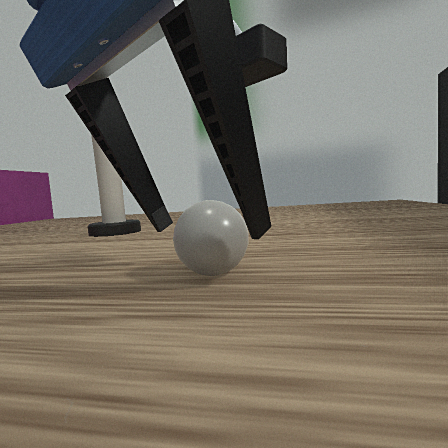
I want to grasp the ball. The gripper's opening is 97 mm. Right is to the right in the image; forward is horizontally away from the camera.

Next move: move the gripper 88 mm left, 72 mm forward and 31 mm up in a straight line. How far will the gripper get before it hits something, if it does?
About 25 mm
